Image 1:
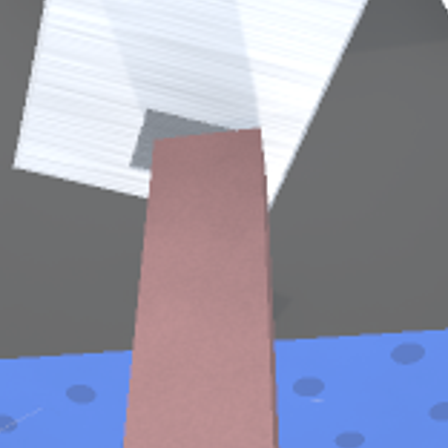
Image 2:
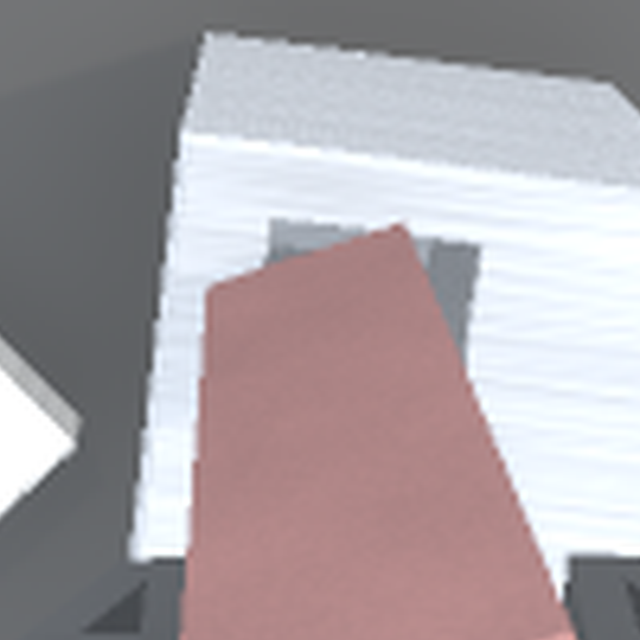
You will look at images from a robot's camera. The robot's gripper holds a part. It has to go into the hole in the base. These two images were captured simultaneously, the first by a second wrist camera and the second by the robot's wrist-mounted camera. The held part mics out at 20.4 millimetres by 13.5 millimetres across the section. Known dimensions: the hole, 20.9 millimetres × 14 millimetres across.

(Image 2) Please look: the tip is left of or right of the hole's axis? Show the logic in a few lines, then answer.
Tip at (326, 315), hole at (366, 301)
Gap along the axis ≈ 2.6 mm
Pushed straight in, it lands at (325, 307)
Its miss has a component of 41.8 px left
Scale that way ≈ 9.99 px/mm
Offset = 41.8 / 9.99 = 4.2 mm
=> Left

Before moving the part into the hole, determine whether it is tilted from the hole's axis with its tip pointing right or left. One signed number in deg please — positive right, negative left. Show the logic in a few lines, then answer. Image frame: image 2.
Tip at (326, 315)
50 mm back along its center line: (356, 486)
If it were straight, that would be at (341, 513)
The difference has a component of 17.6 px right
At about 13.63 px/mm, that's 17.6 / 13.63 = 1.3 mm
Its back end leans asin(1.3 / 50) = 1° that way, so its tip points left
=> -1

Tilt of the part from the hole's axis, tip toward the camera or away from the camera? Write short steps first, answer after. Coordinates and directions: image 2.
If it were straight, the part would be seen about 17° from end-on
It's seen about 15° from end-on
Its back end leans 17 - 15 = 2° toward the camera, so its tip points away from the camera
=> Away

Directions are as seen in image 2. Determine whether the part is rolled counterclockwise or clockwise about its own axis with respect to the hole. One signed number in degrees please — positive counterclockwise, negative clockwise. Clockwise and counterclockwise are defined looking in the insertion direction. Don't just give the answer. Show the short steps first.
Across its tip, its midline runs from (235, 344) to (417, 285)
Matched to the hole, that would run from (231, 303) to (420, 326)
So it's rolled about 25° counterclockwise
=> +25

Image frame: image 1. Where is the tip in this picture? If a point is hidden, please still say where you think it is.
(211, 159)

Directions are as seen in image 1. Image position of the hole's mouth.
(190, 151)

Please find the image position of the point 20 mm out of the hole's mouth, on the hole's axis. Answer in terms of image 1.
(189, 216)

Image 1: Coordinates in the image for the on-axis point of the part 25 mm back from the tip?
(209, 248)

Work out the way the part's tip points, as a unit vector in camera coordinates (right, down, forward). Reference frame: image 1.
[0.07, -0.72, 0.69]

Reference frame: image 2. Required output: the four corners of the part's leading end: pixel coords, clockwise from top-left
(216, 288), (398, 229), (435, 342), (254, 400)

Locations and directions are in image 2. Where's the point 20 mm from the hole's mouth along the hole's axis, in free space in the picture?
(376, 364)

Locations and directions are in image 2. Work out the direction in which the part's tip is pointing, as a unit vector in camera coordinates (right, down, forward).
[-0.01, -0.15, 0.99]

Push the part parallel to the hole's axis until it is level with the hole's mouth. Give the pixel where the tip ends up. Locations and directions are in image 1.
(211, 151)

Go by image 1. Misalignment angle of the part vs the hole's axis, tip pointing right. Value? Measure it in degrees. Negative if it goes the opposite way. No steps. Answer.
+2
